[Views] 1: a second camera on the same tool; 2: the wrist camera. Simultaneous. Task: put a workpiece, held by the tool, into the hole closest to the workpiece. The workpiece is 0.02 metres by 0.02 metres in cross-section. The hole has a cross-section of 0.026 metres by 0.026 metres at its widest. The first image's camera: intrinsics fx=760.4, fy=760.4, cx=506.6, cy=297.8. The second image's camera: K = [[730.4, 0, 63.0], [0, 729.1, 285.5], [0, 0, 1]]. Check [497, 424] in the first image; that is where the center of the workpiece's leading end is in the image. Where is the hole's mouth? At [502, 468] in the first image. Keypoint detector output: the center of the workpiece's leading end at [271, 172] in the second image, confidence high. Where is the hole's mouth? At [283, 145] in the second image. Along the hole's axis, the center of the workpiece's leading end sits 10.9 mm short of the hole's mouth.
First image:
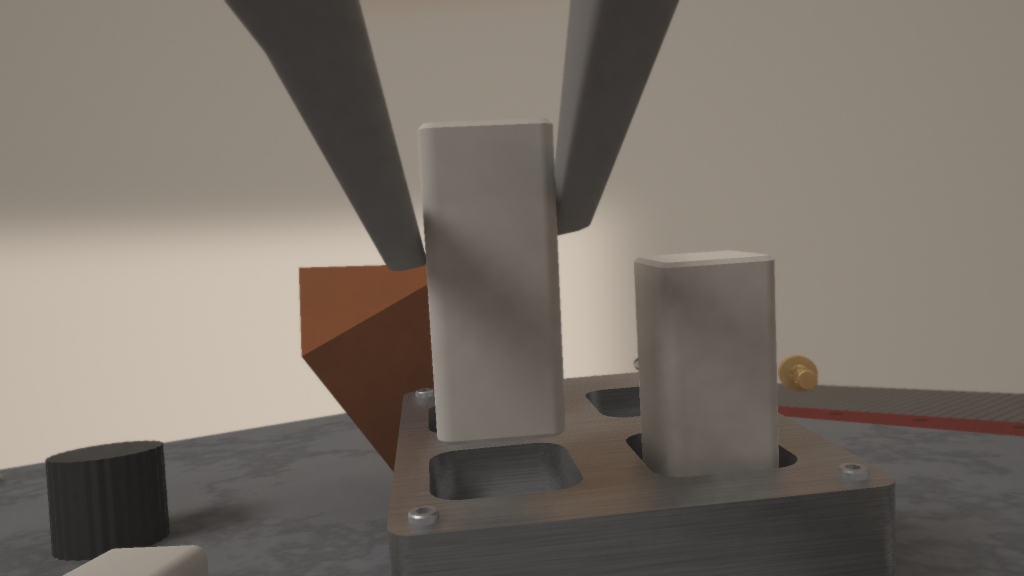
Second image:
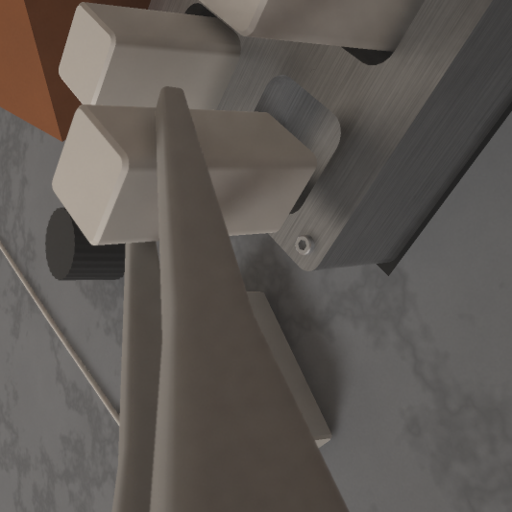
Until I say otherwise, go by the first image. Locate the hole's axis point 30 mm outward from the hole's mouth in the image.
[491, 302]

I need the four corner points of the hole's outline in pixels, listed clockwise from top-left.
[428, 452], [561, 440], [589, 487], [429, 503]

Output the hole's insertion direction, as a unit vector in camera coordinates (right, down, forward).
[0.06, 0.99, 0.11]

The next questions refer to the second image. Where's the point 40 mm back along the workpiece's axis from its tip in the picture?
[120, 174]

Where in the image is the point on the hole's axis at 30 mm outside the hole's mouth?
[181, 144]

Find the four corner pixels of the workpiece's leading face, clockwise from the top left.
[265, 113], [319, 161], [277, 231], [229, 182]

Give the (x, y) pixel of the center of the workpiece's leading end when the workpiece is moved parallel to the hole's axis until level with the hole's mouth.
[306, 171]

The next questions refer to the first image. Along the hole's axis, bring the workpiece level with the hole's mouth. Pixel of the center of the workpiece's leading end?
[501, 487]

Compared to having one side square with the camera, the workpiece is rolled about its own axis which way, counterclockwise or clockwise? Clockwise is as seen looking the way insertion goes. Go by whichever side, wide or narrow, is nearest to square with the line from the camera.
counterclockwise

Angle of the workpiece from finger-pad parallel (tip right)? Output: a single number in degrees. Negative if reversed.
-10

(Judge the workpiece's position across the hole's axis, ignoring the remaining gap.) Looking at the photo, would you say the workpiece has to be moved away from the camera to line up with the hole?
Yes

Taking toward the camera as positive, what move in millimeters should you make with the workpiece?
-9.4 mm

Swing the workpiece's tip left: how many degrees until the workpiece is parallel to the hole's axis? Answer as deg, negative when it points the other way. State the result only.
-1

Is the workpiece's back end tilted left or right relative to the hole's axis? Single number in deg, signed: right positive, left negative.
1

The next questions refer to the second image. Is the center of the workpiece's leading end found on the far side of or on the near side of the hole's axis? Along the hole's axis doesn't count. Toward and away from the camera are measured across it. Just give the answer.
near side

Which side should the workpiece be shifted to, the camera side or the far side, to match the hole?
The far side, 7.2 mm.
